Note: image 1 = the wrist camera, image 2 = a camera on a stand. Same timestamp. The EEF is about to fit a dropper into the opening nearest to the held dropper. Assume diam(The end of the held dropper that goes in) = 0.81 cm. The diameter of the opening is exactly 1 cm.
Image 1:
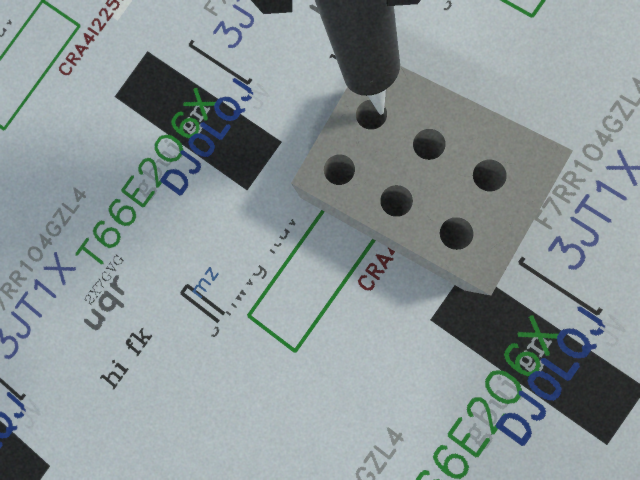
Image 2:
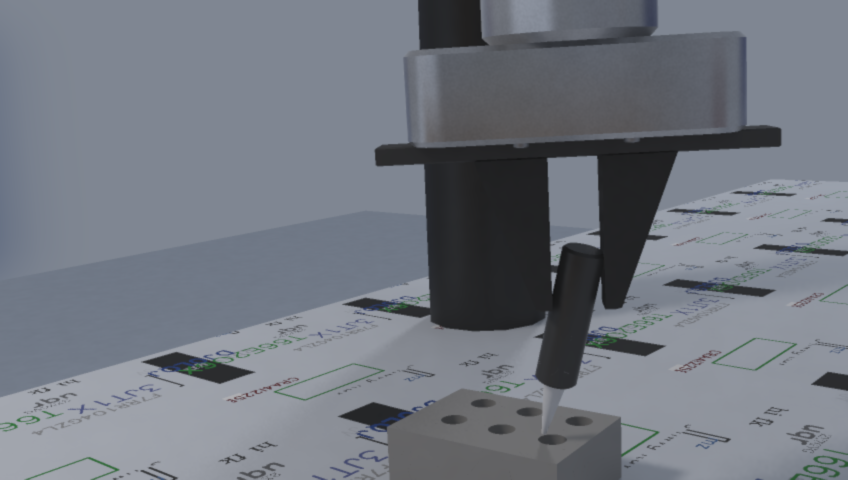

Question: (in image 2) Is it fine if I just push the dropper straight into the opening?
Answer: No. Tilt the dropper's upper end 12 degrees to the left and 5 degrees further from the camera, pivoting on its leading end. Move the dropper 3 mm to the right. Then guide it straight in.
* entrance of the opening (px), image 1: [371, 114]
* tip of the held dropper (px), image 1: [381, 111]
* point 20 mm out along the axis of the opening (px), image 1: [376, 81]
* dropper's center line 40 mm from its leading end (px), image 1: [357, 11]
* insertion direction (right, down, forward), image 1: [0.09, 0.08, 0.99]
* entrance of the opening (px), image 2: [552, 439]
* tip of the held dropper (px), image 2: [543, 433]
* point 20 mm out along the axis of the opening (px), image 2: [551, 384]
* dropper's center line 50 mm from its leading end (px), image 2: [573, 300]
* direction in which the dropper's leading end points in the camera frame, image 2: [-0.16, 0.95, 0.27]
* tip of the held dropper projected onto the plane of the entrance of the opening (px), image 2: [544, 439]
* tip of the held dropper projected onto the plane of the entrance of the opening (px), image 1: [380, 114]
